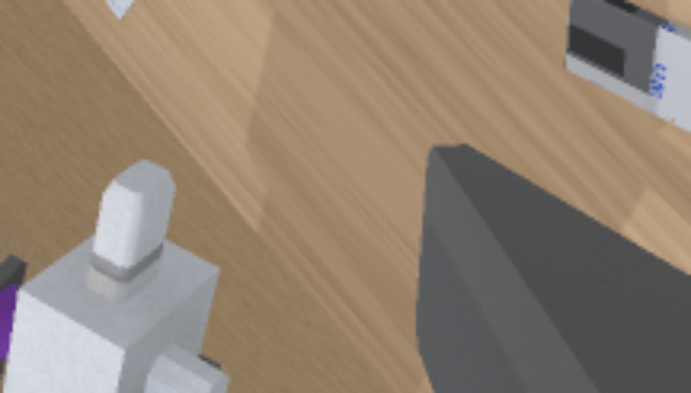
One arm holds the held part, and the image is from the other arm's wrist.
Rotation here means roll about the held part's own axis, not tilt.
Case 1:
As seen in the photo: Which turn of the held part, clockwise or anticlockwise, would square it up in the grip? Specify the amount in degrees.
9° anticlockwise

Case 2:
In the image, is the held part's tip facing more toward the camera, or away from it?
Toward

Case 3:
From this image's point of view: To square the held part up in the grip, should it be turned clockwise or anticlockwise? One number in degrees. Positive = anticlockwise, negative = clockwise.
9
